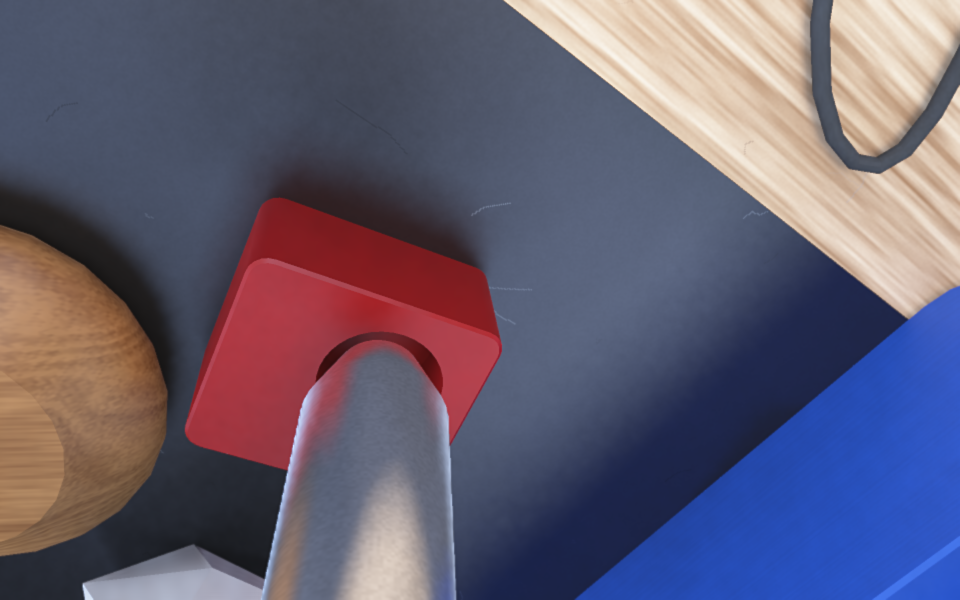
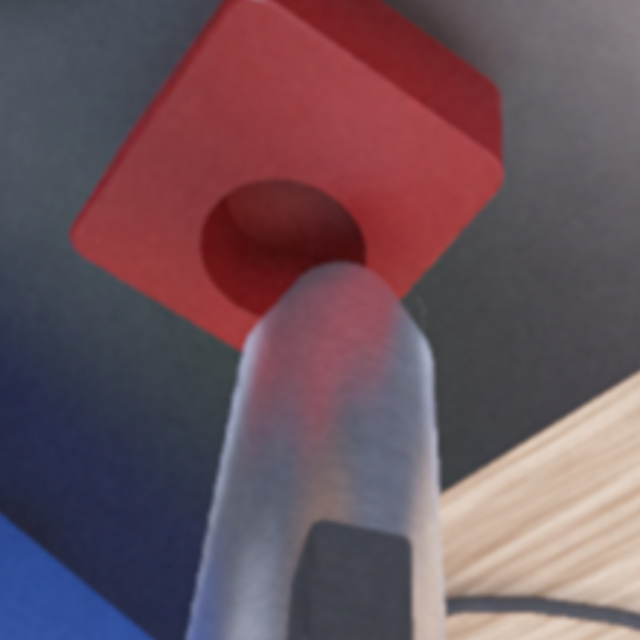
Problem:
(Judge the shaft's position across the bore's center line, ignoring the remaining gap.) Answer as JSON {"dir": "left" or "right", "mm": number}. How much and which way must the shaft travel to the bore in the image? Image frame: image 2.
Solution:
{"dir": "left", "mm": 10.6}

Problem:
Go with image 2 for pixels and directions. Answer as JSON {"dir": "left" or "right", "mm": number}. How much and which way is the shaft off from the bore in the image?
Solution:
{"dir": "right", "mm": 10.6}

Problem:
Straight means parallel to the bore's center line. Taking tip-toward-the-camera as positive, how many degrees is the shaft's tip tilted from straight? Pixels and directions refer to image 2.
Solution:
-3 degrees

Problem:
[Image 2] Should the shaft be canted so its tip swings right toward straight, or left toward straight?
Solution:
Right

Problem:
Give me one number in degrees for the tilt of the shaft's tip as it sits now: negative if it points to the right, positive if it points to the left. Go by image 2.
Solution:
+4°
